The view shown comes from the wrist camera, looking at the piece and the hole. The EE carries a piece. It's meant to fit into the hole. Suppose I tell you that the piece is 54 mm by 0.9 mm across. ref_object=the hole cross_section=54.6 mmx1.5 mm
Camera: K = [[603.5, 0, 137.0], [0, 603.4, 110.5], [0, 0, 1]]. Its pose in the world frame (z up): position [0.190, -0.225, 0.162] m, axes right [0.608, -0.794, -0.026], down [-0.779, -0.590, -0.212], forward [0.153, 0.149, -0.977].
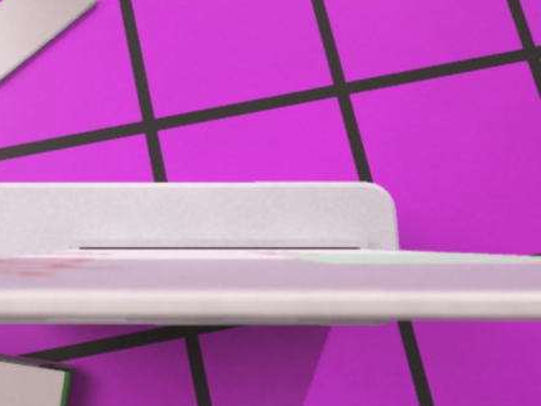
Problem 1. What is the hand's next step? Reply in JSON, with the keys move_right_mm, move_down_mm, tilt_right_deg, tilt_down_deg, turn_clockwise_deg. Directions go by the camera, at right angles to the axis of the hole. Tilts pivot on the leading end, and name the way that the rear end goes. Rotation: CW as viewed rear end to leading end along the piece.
{"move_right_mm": 0.0, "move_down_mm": 0.0, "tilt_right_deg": 0, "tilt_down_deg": 0, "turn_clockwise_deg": 0}

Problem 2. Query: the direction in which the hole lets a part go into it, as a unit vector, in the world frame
[0.00, 0.00, -1.00]

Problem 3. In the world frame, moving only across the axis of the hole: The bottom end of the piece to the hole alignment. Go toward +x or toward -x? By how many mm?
0 mm

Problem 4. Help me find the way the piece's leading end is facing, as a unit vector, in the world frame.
[0.00, 0.00, -1.00]

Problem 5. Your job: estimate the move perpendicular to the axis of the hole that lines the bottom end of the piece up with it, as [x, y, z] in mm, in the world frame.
[0.0, 0.1, 0.0]

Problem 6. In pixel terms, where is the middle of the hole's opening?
x=219, y=250

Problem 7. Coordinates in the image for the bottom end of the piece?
x=227, y=252

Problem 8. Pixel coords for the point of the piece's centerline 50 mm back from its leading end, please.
x=293, y=263

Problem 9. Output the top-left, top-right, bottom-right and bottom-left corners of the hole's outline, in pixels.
x=83, y=246, x=355, y=247, x=356, y=255, x=83, y=254

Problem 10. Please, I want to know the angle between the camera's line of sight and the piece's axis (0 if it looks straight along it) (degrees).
7°

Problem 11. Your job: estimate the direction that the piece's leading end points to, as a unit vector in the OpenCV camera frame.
[0.03, 0.21, 0.98]

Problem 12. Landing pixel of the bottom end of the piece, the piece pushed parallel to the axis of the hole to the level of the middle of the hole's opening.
x=219, y=251

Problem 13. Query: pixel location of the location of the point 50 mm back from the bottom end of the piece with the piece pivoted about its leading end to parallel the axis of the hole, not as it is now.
x=293, y=261

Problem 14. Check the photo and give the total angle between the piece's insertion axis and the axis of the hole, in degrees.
0°
